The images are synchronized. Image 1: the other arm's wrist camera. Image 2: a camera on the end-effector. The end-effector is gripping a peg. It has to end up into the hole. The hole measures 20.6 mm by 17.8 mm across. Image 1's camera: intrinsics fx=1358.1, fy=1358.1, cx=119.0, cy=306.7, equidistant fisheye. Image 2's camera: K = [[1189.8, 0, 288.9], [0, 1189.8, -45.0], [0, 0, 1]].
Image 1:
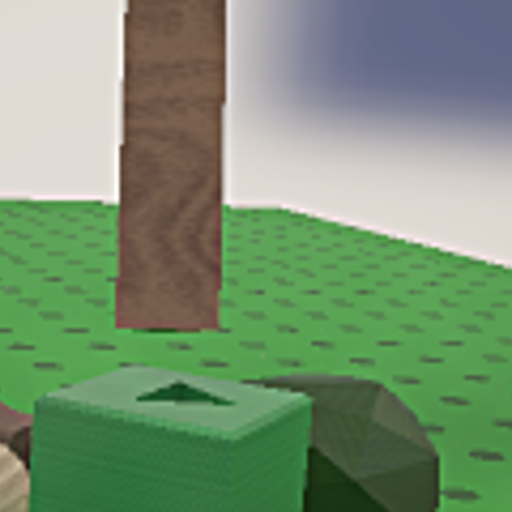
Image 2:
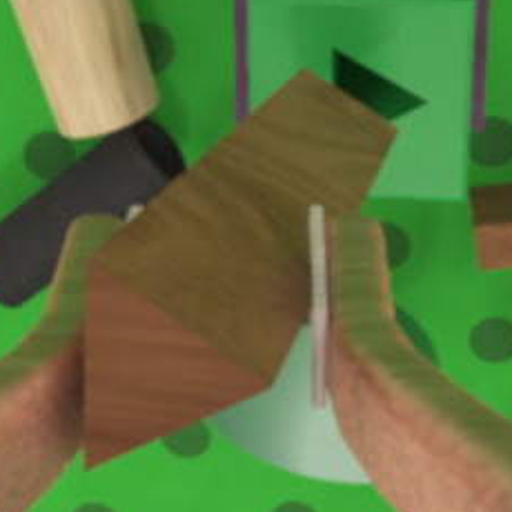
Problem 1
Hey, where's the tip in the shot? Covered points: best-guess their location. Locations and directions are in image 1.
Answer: [165, 330]
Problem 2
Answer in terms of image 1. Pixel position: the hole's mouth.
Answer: [183, 395]
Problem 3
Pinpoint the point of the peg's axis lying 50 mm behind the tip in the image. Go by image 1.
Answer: [172, 75]
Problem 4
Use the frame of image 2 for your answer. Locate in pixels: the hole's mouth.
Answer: [364, 100]
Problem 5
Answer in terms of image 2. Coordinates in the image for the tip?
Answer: [334, 124]
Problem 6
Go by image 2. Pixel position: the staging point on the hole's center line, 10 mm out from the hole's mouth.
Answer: [363, 122]
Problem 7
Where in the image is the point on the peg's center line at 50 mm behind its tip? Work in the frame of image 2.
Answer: [273, 205]
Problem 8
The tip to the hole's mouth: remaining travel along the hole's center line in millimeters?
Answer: 11.9 mm
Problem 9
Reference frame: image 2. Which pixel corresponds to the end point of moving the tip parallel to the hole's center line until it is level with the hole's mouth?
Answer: [336, 98]
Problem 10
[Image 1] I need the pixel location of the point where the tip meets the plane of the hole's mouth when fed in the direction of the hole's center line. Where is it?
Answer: [160, 390]
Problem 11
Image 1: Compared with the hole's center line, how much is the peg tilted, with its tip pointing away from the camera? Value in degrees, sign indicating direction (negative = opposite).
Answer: -13
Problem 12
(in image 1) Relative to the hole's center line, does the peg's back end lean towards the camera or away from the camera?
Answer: away
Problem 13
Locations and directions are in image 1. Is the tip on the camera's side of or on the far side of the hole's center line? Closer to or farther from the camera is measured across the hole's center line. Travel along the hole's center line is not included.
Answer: far side
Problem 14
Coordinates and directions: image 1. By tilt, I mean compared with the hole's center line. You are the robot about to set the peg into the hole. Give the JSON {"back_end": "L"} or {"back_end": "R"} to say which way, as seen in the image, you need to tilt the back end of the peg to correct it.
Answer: {"back_end": "R"}
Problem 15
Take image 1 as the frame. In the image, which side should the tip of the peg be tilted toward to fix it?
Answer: Left
